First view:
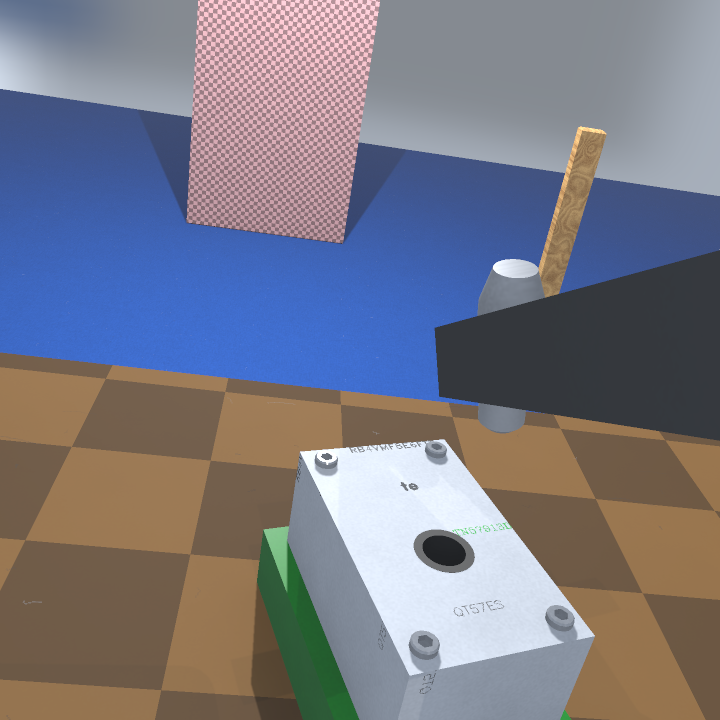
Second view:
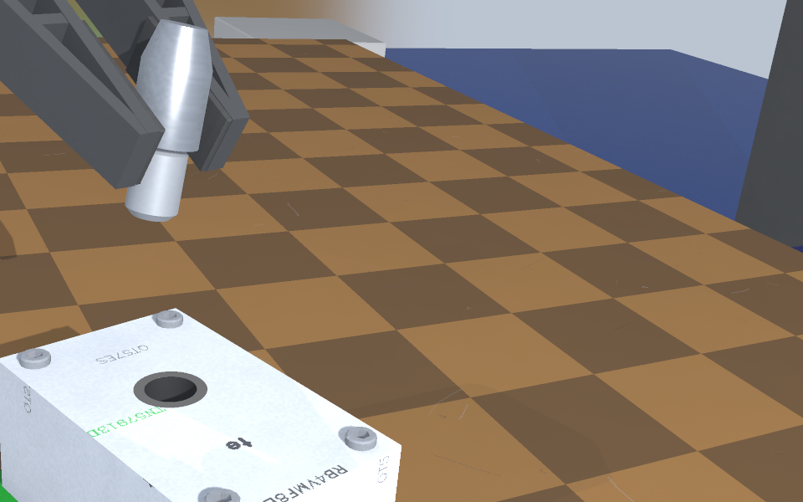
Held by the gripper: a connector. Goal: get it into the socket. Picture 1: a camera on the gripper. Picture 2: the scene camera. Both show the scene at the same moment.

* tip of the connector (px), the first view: [500, 423]
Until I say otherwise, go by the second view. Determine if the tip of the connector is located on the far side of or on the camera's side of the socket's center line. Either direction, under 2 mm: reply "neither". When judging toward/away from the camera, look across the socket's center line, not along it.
neither
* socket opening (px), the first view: [444, 550]
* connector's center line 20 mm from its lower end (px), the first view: [508, 340]
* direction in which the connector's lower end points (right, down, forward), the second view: [-0.23, 0.95, 0.23]
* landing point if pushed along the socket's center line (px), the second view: [147, 389]
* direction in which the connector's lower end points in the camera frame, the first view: [0.02, 0.85, 0.53]
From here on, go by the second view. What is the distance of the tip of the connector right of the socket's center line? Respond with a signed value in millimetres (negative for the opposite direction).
-4.4
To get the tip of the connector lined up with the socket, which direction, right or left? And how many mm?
4.4 mm right
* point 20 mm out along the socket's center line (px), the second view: [172, 297]
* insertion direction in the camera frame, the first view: [-0.15, 0.87, 0.46]
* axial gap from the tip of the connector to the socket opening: 36.5 mm
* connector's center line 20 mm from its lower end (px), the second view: [169, 110]
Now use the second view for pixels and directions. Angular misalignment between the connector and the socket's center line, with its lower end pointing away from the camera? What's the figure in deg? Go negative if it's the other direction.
-6
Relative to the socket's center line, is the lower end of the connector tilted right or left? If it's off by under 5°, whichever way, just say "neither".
left
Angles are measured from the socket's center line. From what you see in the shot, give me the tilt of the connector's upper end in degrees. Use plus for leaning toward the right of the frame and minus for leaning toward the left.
9°
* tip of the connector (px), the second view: [150, 216]
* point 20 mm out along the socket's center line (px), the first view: [462, 481]
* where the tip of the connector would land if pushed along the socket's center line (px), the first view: [462, 555]
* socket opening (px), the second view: [170, 389]
